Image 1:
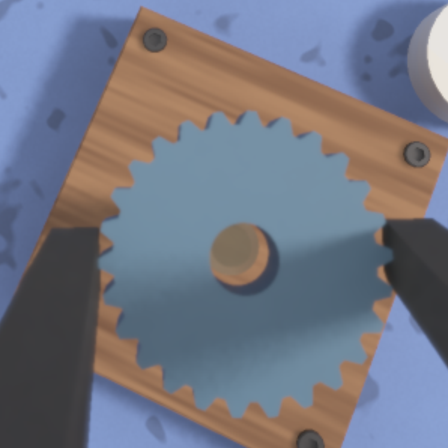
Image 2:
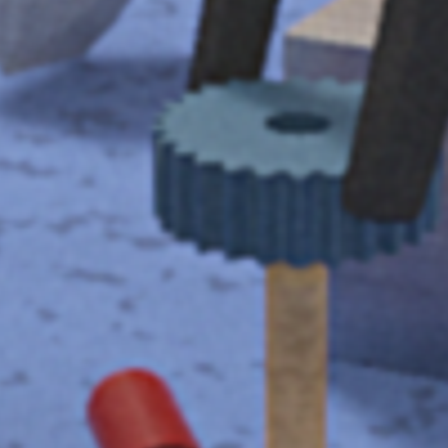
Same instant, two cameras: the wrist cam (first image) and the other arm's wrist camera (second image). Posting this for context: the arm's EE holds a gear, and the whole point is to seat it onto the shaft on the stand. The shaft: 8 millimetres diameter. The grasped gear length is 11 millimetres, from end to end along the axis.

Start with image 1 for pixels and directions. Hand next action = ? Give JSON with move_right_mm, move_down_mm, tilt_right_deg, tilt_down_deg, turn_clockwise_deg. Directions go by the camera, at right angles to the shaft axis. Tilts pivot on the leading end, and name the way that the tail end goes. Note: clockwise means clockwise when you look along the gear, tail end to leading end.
{"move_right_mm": -0.1, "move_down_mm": -0.2, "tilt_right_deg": 0, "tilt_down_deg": 0, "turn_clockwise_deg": 0}
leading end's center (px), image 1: x=236, y=251
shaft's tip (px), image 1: x=231, y=245
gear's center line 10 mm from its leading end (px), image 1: x=243, y=258
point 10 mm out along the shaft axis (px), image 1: x=237, y=251
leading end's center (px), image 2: x=297, y=211
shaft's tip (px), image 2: x=295, y=264
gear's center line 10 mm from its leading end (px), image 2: x=297, y=134
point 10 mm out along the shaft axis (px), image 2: x=296, y=188
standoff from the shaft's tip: 6.9 mm
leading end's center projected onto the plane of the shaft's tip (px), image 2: x=296, y=263
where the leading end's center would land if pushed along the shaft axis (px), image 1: x=231, y=247
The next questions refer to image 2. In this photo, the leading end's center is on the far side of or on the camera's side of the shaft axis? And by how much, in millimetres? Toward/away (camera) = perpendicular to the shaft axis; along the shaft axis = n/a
far side, 0.1 mm
